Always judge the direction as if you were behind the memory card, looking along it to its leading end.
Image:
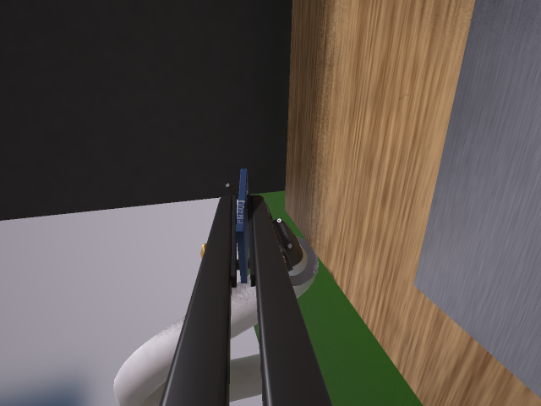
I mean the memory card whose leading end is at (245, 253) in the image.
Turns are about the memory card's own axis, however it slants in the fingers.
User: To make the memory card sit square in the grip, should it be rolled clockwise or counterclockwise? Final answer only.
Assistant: Counterclockwise
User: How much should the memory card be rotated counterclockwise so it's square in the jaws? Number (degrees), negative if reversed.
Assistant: 4
